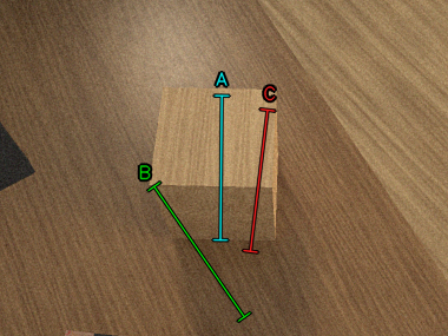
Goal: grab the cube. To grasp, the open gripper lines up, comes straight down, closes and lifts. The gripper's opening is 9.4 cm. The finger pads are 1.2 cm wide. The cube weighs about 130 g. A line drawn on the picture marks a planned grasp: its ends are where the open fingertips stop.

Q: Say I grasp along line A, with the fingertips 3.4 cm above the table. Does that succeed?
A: Yes
